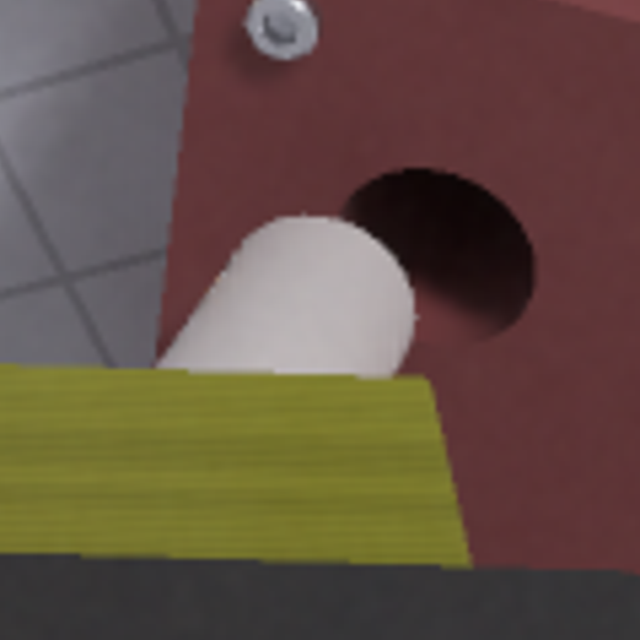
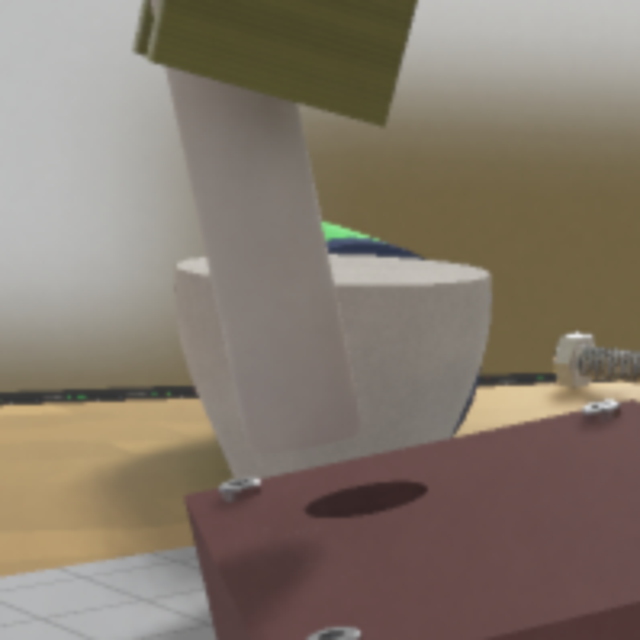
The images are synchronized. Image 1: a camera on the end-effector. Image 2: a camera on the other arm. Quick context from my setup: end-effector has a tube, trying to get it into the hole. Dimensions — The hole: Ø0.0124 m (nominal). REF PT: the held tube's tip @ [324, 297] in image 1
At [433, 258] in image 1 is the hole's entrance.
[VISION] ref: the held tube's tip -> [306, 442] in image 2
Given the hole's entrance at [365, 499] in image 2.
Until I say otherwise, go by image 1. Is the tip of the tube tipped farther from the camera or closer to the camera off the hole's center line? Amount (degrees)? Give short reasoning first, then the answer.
If it were straight, the tube would be seen about 39° from end-on
It's seen about 33° from end-on
Its tail end leans 39 - 33 = 6° closer to the camera, so its tip points farther from the camera
Answer: Farther, 6°
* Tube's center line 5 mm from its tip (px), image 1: [298, 338]
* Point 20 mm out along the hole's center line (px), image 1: [326, 460]
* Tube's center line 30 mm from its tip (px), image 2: [241, 130]
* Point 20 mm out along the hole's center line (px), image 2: [327, 300]
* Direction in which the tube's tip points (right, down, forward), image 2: [0.17, 0.96, 0.23]
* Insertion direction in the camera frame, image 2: [0.15, 0.93, 0.33]
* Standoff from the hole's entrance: 6.8 mm
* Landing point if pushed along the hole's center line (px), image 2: [320, 508]
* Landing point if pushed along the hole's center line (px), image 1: [360, 233]

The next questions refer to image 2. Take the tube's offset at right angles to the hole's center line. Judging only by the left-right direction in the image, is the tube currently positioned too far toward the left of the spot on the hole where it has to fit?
Yes
